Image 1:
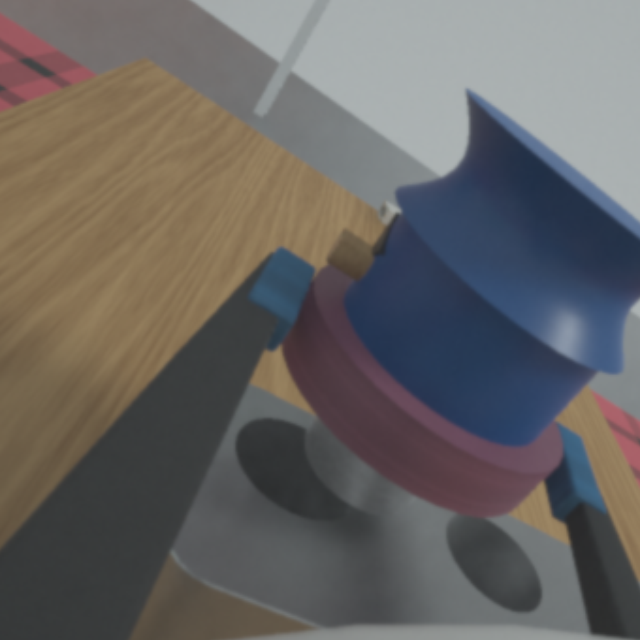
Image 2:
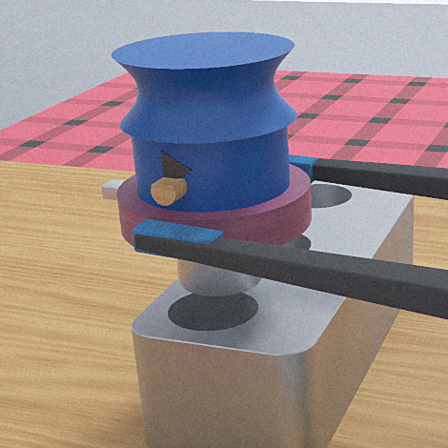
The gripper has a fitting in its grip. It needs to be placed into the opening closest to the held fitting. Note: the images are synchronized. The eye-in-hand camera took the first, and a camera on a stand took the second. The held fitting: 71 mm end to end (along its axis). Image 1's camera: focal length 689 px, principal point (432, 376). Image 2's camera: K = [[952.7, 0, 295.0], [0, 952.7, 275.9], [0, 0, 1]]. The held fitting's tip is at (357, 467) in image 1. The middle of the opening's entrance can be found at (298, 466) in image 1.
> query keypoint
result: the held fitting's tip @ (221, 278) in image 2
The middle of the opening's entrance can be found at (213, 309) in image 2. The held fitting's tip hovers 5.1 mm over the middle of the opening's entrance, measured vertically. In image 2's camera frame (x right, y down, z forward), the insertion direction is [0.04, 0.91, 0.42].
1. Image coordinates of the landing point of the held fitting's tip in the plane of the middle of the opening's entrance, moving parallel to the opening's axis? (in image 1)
(344, 483)
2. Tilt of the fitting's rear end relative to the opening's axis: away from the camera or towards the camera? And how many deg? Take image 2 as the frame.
0°
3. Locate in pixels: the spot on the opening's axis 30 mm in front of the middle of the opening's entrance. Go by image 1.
(380, 357)
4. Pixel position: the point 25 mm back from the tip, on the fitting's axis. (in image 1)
(428, 380)
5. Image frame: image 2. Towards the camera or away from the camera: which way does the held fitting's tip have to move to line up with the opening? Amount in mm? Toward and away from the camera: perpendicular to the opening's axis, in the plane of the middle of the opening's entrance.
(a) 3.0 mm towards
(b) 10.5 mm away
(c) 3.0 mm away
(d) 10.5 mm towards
d
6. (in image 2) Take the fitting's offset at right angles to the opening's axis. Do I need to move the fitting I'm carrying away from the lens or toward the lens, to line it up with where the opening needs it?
I need to move it toward the lens.
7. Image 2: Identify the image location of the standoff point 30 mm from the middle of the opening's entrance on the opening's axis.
(205, 216)
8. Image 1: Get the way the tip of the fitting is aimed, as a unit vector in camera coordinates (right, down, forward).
[-0.58, 0.72, 0.37]
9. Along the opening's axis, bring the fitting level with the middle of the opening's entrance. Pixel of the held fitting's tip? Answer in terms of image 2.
(222, 293)
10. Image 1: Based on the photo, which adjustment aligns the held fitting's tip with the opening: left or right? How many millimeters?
9.7 mm left
